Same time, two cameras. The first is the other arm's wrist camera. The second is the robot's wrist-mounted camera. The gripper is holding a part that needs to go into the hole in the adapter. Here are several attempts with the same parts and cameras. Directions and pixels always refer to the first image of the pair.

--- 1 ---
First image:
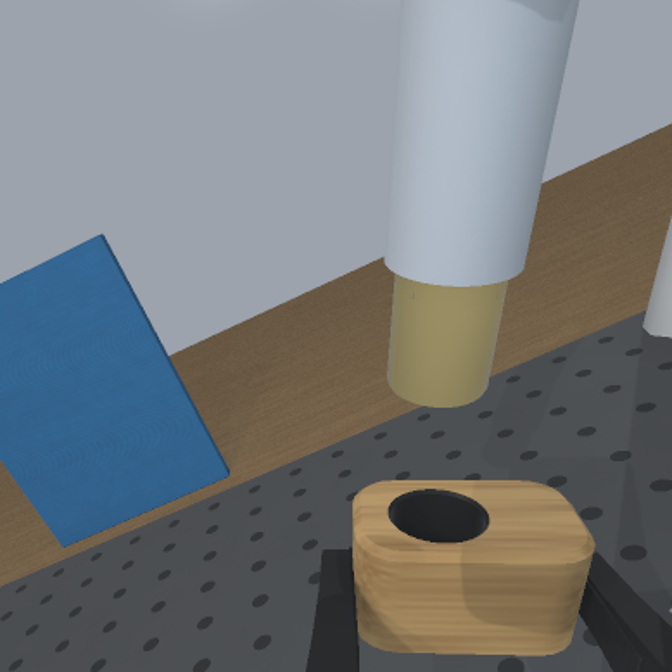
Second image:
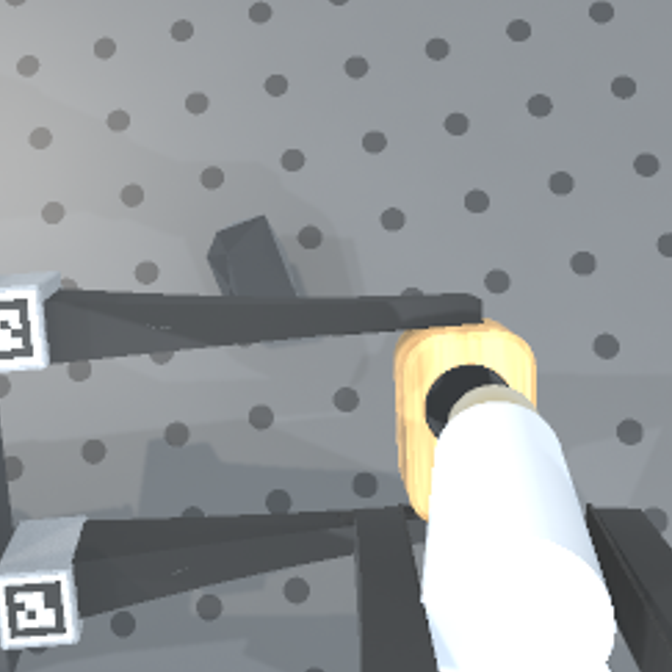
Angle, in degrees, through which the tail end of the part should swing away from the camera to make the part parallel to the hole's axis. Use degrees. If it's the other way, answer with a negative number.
9
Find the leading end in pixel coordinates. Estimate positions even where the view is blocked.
(436, 382)
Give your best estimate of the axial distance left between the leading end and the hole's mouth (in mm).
26.5 mm

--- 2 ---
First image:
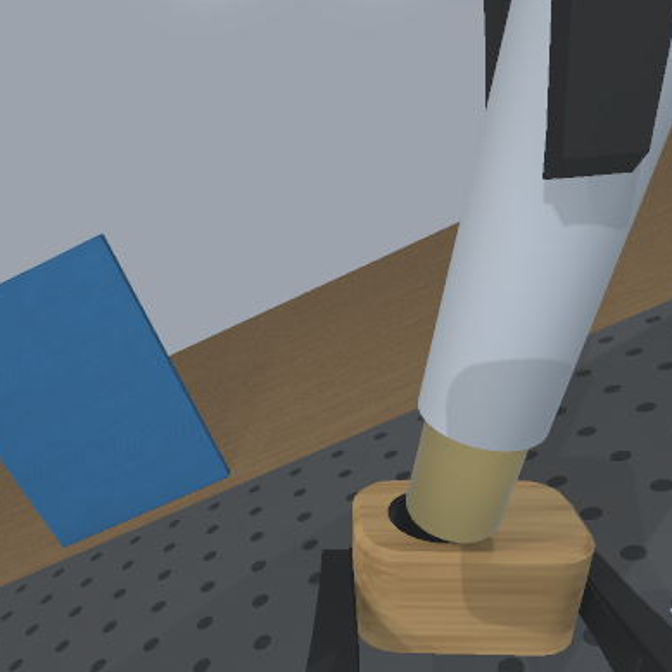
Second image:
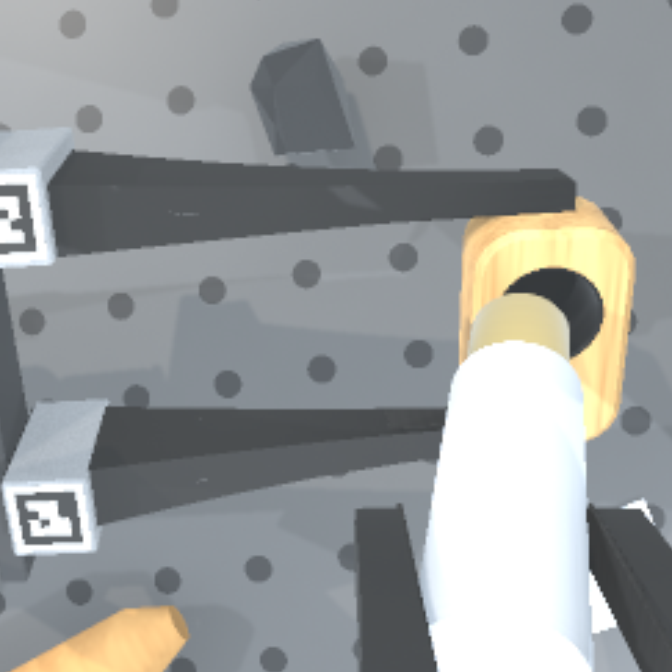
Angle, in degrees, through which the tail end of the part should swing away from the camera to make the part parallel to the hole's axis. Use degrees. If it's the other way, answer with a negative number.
8
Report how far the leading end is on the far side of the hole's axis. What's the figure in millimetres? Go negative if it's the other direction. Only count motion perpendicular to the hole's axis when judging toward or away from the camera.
-5.2
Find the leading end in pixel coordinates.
(451, 511)
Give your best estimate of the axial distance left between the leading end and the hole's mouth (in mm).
4.3 mm
